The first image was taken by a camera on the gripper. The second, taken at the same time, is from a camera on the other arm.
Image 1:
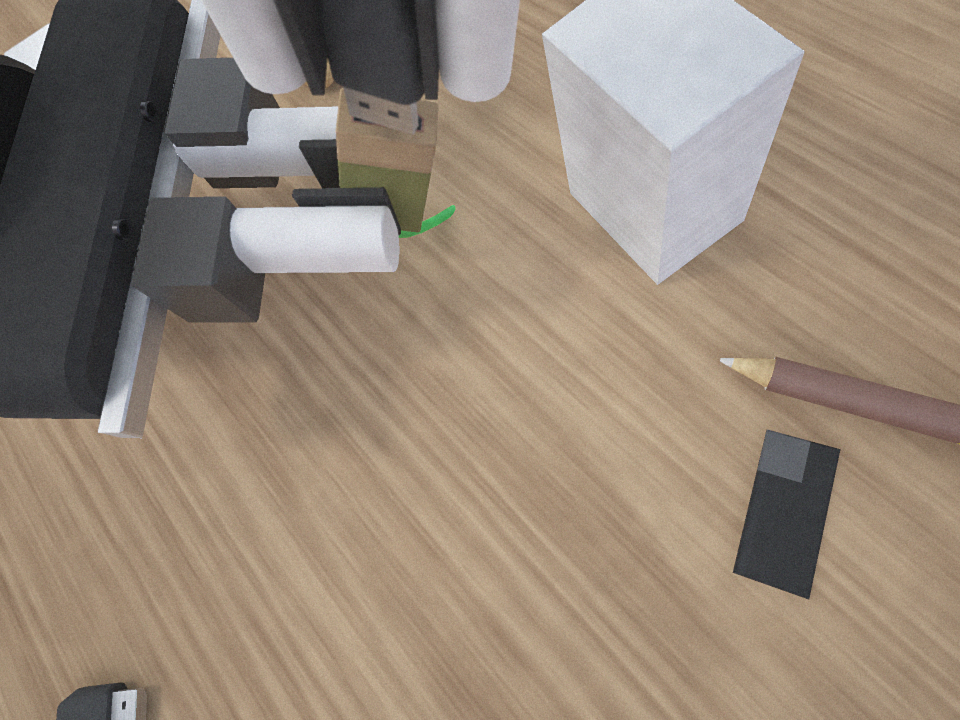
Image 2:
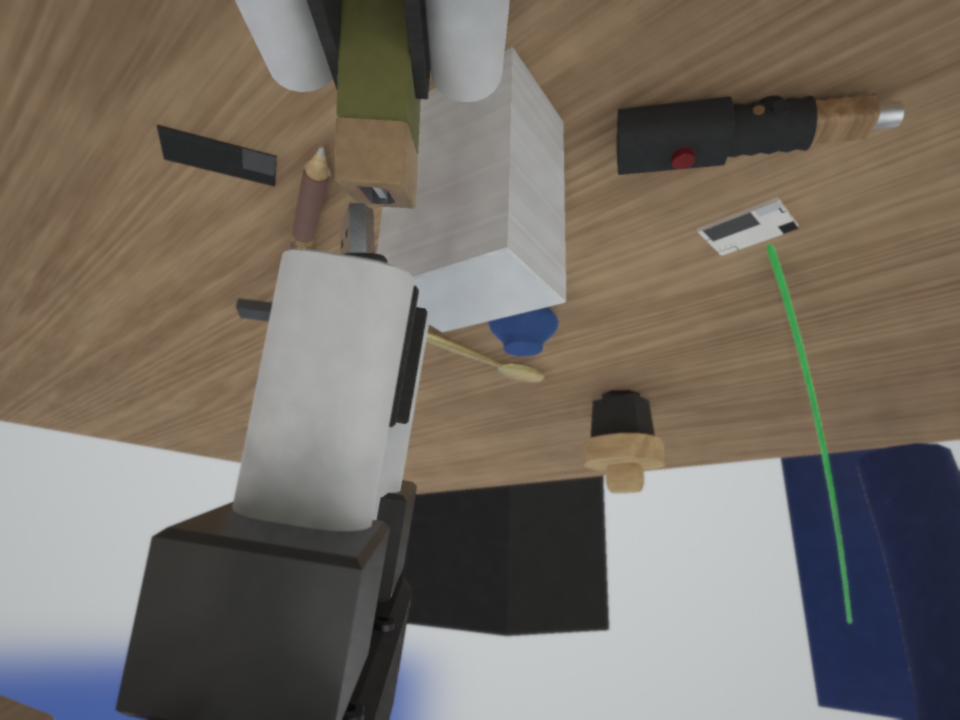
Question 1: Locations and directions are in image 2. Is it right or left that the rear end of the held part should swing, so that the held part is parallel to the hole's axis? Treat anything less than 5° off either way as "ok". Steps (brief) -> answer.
Tip at (356, 216)
10 mm back along its center line: (357, 270)
If it were straight, that would be at (354, 271)
The difference has a component of 3.6 px right
At about 5.64 px/mm, that's 3.6 / 5.64 = 0.6 mm
Its rear end leans asin(0.6 / 10) = 3° that way, so its tip points left
Final answer: ok

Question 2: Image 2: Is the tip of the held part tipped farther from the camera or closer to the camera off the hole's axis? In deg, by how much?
farther, 10°

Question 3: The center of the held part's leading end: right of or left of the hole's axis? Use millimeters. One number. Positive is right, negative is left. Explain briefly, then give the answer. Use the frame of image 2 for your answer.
Tip at (356, 216), hole at (378, 196)
Gap along the axis ≈ 4.0 mm
Pushed straight in, it lands at (357, 194)
Its miss has a component of 21.6 px left
Scale that way ≈ 5.63 px/mm
Offset = 21.6 / 5.63 = 3.8 mm
Final answer: -3.8

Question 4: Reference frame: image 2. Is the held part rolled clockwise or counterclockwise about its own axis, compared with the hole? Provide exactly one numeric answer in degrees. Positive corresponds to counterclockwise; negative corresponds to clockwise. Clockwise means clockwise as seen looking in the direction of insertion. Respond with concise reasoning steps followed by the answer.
Across its tip, its midline runs from (343, 215) to (369, 217)
Matched to the hole, that would run from (344, 217) to (368, 216)
So it's rolled about 19° clockwise
Final answer: -19
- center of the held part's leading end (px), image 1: (385, 118)
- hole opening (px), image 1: (388, 116)
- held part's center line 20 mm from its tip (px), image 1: (372, 28)
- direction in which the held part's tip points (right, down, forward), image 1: [-0.04, 0.38, 0.93]
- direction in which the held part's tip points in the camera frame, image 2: [-0.04, -1.00, 0.08]
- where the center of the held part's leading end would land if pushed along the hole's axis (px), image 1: (385, 131)

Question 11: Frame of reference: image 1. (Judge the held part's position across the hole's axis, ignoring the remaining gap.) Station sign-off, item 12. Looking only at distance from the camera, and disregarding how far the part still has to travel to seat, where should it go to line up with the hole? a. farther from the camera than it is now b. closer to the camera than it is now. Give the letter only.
a
